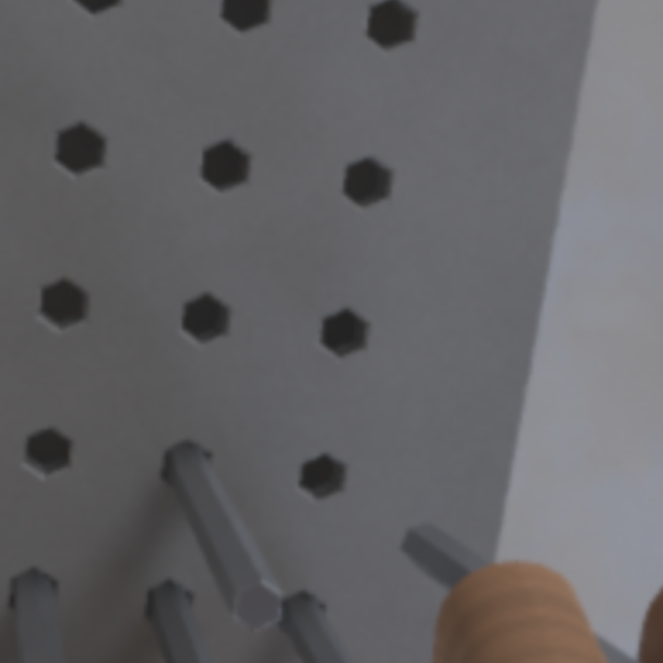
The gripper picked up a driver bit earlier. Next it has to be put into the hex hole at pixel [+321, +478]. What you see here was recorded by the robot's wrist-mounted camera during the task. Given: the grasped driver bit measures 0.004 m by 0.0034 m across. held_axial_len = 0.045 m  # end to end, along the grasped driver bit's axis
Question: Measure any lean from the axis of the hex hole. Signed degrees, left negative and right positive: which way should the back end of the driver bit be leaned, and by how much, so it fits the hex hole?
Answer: -4°
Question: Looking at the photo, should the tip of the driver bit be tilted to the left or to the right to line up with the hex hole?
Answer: To the right.
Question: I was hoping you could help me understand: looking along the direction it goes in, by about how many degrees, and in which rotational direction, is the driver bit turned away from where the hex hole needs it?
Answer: 13° clockwise
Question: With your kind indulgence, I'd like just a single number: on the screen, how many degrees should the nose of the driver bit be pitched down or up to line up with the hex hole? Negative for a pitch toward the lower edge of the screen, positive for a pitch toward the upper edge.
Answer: +3°
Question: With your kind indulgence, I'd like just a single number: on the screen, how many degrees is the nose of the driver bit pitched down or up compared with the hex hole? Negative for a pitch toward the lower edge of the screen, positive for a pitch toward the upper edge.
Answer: -3°
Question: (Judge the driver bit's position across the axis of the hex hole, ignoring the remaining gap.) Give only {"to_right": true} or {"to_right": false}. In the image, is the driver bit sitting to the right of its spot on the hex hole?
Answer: {"to_right": true}
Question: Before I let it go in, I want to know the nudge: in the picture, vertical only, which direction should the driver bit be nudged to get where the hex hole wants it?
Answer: Up
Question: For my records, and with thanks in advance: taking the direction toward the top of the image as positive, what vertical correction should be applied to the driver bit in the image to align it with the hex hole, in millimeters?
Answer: +3 mm
